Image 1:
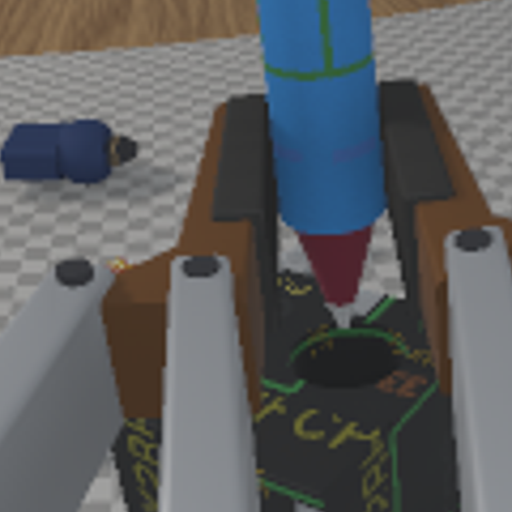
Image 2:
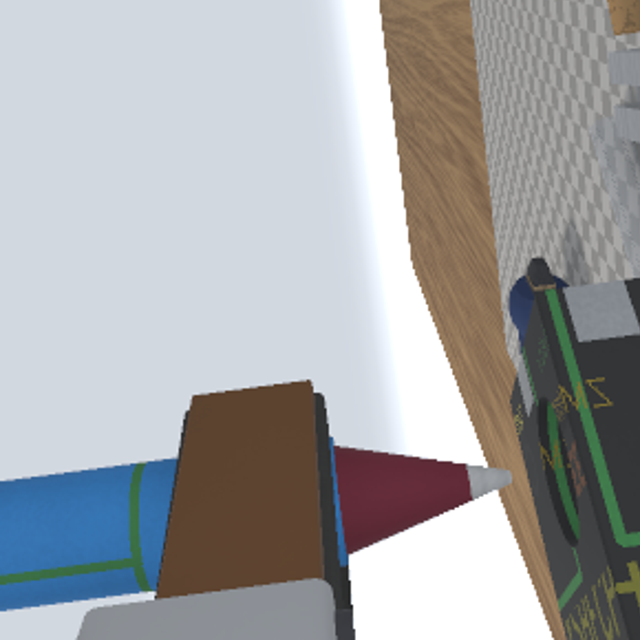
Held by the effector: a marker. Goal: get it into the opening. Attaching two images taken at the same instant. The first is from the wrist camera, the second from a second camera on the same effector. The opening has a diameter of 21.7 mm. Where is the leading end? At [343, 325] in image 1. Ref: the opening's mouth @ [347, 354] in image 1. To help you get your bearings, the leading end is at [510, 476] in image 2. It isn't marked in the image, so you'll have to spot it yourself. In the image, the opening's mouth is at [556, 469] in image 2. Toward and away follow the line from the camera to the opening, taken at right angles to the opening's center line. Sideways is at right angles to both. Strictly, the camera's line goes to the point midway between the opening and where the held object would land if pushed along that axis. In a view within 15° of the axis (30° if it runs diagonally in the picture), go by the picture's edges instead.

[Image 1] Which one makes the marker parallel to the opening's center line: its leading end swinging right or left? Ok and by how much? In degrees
0 degrees
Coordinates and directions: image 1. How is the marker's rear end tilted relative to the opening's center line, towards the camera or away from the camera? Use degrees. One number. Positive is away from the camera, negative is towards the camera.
0
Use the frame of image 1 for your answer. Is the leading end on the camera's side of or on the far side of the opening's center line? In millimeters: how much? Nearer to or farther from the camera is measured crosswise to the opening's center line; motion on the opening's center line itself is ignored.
0 mm
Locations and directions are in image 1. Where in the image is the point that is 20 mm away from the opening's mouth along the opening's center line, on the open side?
[339, 269]
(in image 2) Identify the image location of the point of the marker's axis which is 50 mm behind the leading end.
[185, 520]
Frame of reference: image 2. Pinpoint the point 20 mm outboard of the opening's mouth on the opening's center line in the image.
[426, 486]
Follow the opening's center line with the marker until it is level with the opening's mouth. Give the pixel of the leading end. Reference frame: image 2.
[557, 470]
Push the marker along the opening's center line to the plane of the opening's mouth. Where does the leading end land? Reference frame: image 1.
[346, 354]
